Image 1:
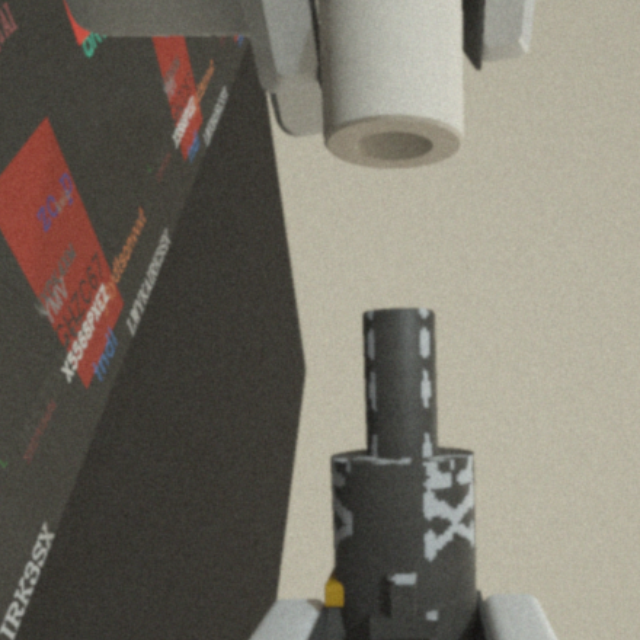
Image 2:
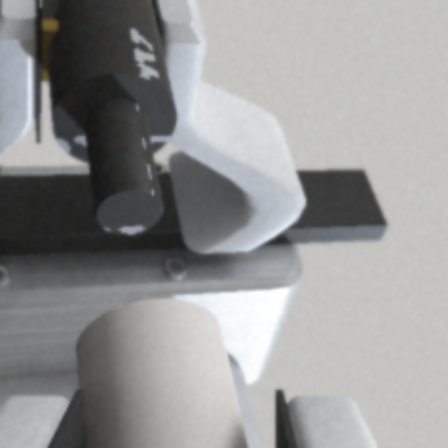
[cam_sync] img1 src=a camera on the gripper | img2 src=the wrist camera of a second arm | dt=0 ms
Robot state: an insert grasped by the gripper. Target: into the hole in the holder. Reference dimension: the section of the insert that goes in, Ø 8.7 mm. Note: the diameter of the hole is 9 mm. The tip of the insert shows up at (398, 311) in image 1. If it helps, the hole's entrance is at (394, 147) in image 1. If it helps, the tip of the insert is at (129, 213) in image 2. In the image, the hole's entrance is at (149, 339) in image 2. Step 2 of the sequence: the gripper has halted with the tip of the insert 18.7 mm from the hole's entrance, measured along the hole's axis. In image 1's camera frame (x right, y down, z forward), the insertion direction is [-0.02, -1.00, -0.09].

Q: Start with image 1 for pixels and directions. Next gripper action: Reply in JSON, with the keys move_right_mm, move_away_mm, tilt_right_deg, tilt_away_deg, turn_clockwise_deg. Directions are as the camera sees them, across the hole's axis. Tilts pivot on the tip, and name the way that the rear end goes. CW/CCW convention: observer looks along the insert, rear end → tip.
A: {"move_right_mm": 0.0, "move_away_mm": 0.0, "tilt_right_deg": 0, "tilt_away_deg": 0, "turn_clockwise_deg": 0}
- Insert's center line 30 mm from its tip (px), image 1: (405, 560)
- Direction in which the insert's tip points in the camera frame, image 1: [-0.02, -1.00, -0.09]
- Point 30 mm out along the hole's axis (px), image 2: (119, 150)
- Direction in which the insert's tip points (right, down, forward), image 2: [0.18, 0.74, -0.65]
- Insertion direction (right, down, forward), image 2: [0.18, 0.74, -0.65]
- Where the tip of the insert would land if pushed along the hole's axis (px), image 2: (149, 339)
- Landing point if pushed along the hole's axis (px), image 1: (394, 147)
